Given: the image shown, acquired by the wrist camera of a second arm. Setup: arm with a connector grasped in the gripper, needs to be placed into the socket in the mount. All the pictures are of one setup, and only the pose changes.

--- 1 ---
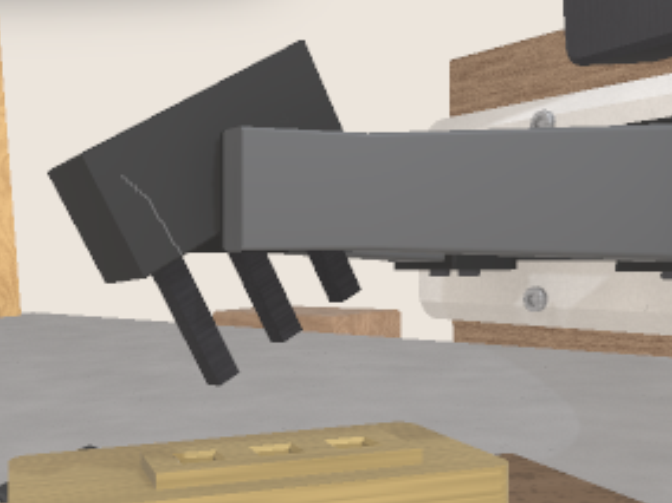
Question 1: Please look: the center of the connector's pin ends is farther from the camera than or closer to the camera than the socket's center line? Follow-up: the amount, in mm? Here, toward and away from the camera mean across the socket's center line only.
closer, 3.5 mm
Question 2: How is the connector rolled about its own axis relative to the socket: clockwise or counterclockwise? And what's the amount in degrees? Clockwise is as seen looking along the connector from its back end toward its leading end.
counterclockwise, 17°
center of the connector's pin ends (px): [286, 336]
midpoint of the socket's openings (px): [276, 449]

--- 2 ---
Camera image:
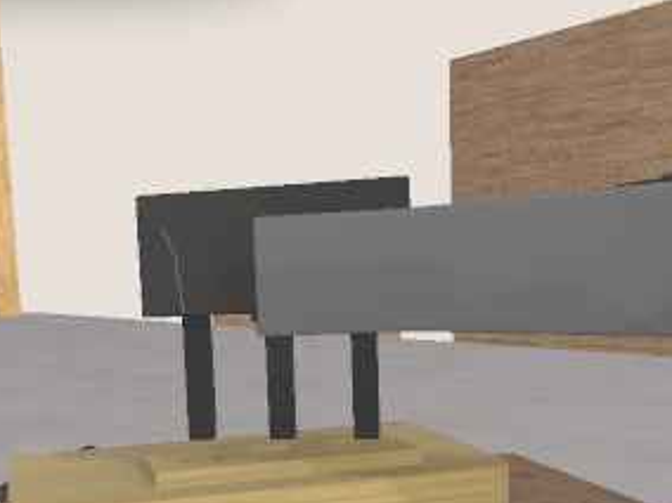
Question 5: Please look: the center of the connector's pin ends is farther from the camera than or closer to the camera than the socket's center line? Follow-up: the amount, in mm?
closer, 3.5 mm
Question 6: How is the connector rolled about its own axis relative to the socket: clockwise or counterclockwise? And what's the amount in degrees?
clockwise, 23°
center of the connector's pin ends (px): [283, 437]
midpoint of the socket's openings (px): [276, 449]

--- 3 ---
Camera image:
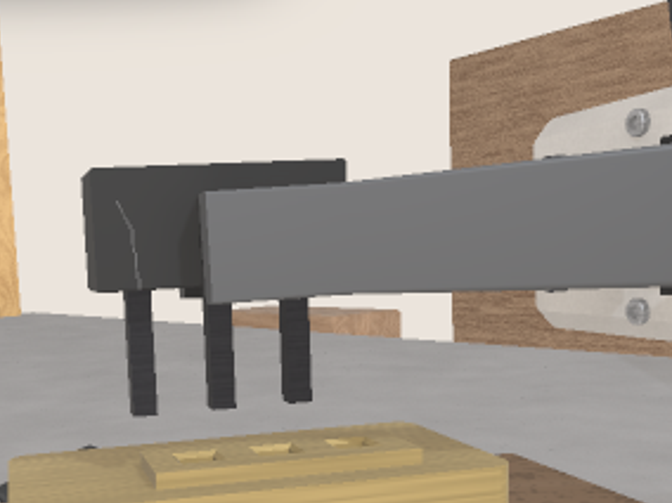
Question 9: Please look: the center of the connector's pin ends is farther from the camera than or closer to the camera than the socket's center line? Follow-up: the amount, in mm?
farther, 1.4 mm
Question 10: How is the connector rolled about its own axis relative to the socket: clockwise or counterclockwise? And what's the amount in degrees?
counterclockwise, 1°
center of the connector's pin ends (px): [221, 407]
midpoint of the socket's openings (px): [276, 449]

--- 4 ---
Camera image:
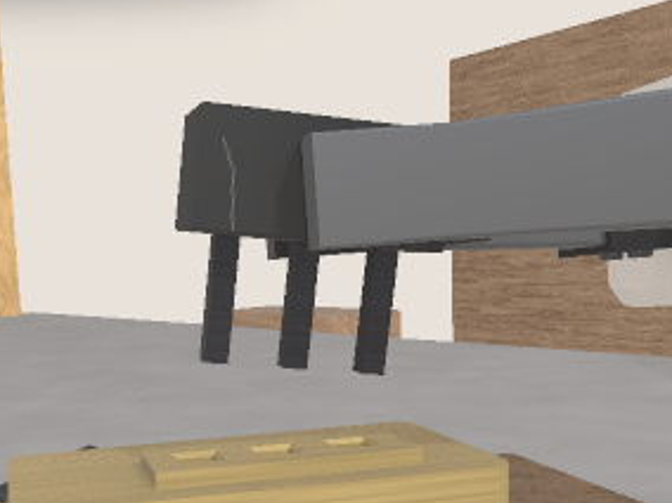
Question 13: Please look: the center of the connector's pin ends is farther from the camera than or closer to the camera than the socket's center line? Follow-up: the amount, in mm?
farther, 0.8 mm
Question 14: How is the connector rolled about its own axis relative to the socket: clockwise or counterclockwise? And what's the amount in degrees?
clockwise, 1°
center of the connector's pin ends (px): [291, 367]
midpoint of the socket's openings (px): [276, 449]

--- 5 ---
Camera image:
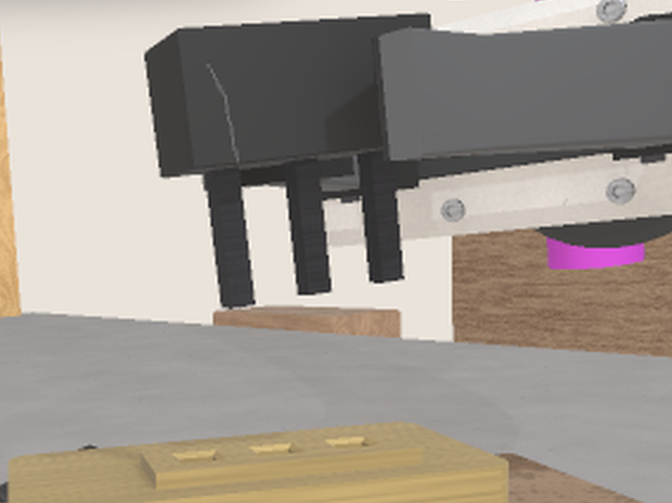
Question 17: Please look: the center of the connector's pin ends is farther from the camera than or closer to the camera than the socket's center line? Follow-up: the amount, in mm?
closer, 3.8 mm
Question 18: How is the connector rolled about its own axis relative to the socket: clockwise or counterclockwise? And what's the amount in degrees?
counterclockwise, 10°
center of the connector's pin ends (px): [314, 293]
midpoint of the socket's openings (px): [276, 449]
